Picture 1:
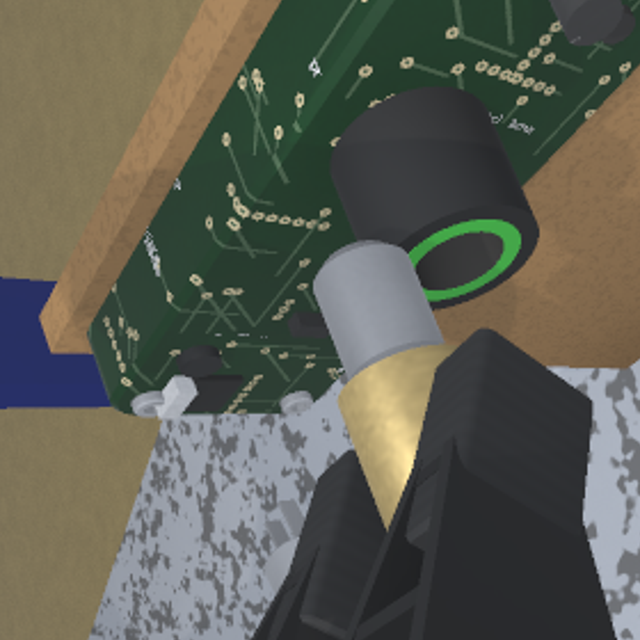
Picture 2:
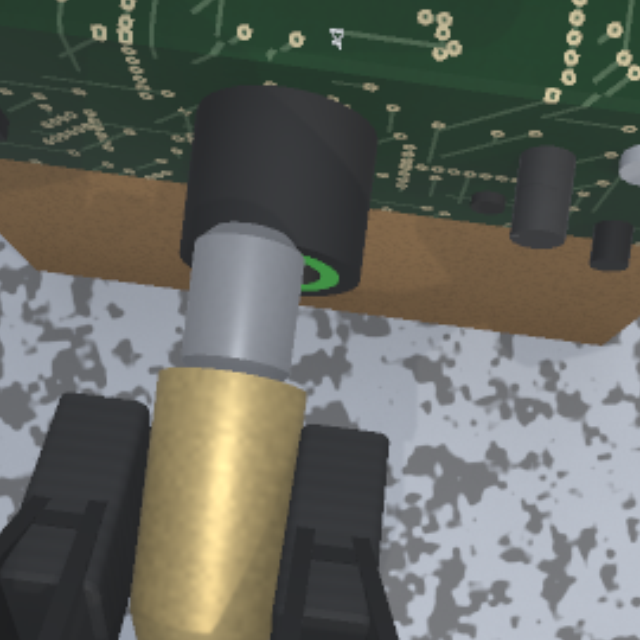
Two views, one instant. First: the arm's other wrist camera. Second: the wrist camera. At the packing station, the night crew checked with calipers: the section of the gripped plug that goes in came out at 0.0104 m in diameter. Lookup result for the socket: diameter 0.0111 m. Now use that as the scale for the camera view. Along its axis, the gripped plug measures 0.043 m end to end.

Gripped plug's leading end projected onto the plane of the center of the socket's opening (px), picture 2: [253, 223]
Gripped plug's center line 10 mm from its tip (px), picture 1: [391, 347]
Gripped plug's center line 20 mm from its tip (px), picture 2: [225, 447]
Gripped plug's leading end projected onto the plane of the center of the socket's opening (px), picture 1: [353, 252]
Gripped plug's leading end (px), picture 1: [356, 262]
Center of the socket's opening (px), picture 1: [459, 261]
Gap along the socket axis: 1.1 mm
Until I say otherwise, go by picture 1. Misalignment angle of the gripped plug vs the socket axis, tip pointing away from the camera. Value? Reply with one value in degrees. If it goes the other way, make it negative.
0
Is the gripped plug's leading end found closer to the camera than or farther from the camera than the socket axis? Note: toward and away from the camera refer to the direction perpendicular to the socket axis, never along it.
Closer
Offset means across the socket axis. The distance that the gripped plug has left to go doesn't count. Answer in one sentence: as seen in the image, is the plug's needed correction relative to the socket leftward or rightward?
Its needed correction is rightward.
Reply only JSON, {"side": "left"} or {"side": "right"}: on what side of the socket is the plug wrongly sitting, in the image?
{"side": "left"}
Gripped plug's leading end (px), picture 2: [252, 236]
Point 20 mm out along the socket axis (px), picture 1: [524, 418]
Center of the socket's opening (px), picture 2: [270, 269]
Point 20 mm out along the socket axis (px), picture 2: [247, 452]
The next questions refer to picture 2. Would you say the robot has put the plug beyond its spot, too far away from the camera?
No
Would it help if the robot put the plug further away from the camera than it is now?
Yes
